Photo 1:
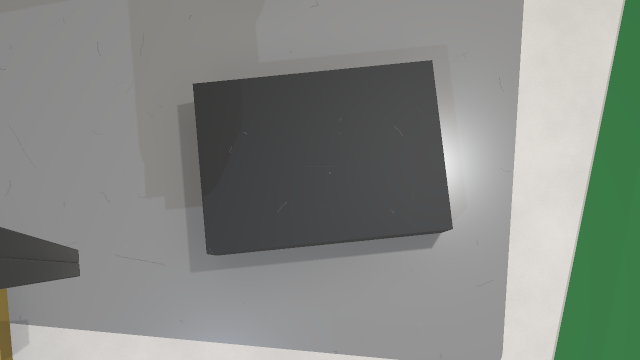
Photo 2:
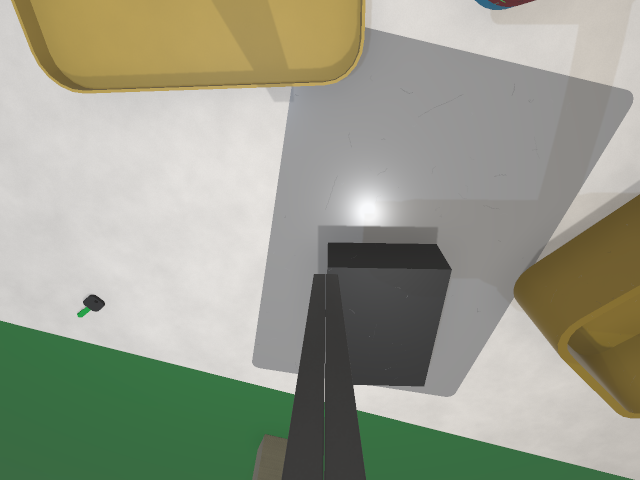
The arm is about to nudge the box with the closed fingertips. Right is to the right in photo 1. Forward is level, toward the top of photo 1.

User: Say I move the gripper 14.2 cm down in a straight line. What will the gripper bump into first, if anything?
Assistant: The table
